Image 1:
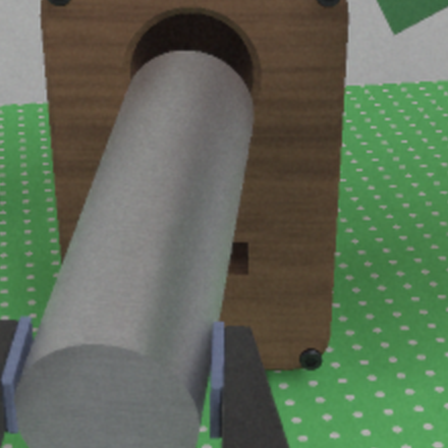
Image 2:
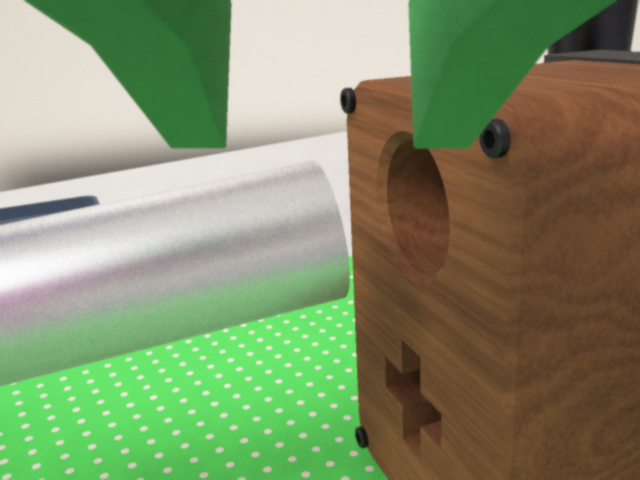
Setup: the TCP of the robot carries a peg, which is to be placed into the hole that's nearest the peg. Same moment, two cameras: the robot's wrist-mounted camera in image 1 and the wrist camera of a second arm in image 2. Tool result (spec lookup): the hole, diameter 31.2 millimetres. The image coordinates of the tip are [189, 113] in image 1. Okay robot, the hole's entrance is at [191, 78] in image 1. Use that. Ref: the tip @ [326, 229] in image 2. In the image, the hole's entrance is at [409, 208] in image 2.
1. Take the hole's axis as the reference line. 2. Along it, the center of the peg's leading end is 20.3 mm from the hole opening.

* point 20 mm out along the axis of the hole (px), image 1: [188, 106]
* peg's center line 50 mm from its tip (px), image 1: [159, 221]
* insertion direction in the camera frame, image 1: [0.01, -0.56, 0.83]
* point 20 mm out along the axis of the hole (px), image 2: [327, 222]
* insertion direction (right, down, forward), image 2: [0.94, -0.16, 0.31]
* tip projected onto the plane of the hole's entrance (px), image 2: [409, 215]
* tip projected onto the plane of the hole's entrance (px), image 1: [192, 84]
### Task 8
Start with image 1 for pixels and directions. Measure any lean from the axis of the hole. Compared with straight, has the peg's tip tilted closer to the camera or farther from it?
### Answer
Closer to the camera.
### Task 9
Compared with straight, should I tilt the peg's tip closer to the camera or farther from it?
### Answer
Farther from the camera.
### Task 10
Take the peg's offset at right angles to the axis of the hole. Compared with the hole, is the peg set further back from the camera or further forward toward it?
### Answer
Further back
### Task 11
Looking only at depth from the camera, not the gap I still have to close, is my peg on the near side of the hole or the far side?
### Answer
It's on the far side.
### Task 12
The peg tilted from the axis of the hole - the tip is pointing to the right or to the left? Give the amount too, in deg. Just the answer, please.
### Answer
right, 4 degrees
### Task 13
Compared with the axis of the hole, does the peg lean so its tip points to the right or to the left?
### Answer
right
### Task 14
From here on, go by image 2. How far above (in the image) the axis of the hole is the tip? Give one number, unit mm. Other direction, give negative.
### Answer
-2
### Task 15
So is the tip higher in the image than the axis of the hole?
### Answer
no
